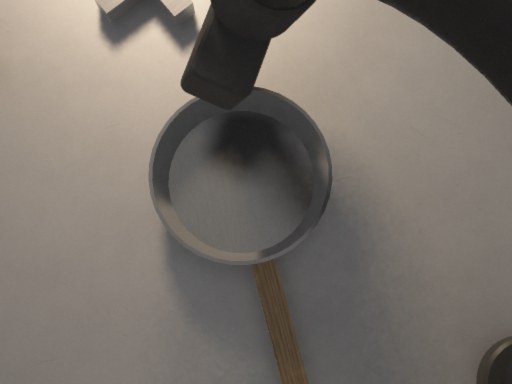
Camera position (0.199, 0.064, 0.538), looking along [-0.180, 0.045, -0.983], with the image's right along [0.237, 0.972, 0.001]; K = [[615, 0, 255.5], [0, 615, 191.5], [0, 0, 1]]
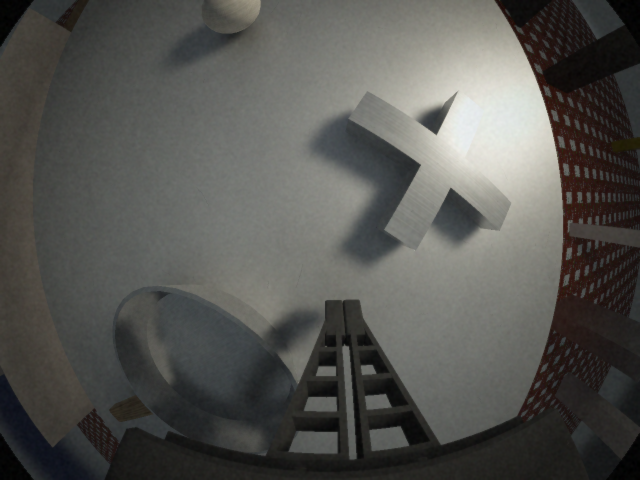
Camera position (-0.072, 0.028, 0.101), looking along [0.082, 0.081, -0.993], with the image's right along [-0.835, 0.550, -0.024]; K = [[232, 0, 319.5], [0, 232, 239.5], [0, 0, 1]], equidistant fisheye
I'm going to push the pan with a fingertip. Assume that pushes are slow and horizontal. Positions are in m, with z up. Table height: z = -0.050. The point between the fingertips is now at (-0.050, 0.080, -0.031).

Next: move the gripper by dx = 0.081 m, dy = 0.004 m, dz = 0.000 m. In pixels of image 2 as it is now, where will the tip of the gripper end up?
(247, 362)

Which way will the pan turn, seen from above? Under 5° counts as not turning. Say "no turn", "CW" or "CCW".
no turn

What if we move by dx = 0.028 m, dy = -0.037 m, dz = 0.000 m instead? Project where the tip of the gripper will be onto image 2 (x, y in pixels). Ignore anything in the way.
(269, 280)

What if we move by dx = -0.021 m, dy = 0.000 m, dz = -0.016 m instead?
(367, 279)
